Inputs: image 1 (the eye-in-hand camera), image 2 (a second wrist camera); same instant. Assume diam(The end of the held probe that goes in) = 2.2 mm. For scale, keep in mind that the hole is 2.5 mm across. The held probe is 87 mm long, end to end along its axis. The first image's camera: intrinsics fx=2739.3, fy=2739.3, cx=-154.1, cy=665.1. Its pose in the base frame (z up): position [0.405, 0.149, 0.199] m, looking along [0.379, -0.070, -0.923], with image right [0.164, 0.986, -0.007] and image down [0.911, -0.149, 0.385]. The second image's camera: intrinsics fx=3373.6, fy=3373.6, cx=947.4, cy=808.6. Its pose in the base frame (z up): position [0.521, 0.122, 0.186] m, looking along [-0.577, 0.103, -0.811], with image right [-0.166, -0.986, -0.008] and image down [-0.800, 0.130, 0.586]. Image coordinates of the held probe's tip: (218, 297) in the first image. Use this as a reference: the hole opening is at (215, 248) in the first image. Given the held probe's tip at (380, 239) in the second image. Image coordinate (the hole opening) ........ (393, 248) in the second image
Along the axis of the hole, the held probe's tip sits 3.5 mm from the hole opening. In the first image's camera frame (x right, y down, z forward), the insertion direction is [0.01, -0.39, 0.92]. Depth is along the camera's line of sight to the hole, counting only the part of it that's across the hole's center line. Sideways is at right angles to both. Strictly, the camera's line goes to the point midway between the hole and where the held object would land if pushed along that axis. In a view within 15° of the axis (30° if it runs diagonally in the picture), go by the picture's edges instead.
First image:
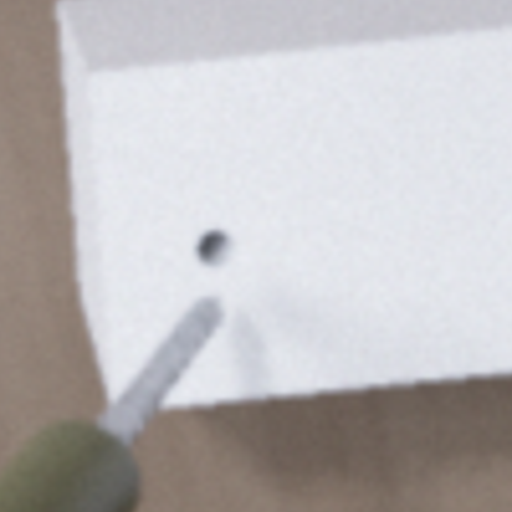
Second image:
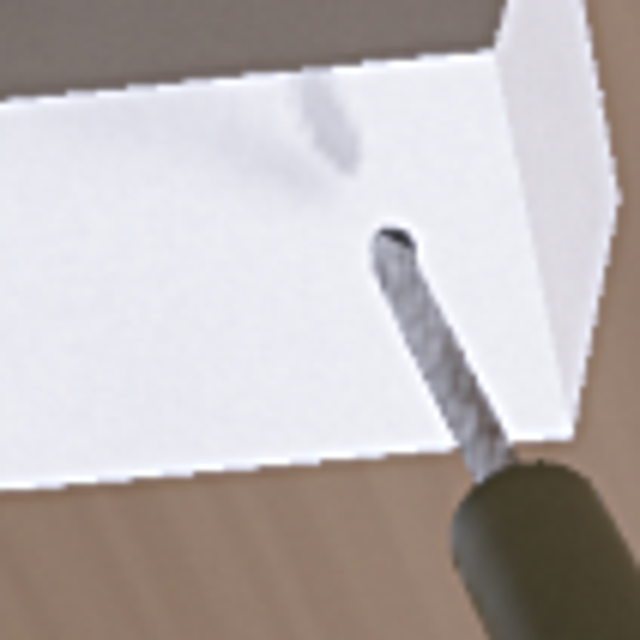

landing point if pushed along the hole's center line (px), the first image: (212, 283)
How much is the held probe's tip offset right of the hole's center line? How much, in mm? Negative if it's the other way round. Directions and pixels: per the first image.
-1.1
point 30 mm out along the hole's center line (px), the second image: (295, 560)
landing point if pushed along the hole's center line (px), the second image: (390, 208)
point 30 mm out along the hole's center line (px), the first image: (282, 388)
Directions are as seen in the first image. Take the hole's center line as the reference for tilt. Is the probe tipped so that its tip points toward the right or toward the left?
Its tip points toward the right.
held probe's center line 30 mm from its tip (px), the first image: (90, 465)
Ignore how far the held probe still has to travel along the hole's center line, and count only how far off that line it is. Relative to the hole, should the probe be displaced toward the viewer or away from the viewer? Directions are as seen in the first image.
Toward the viewer
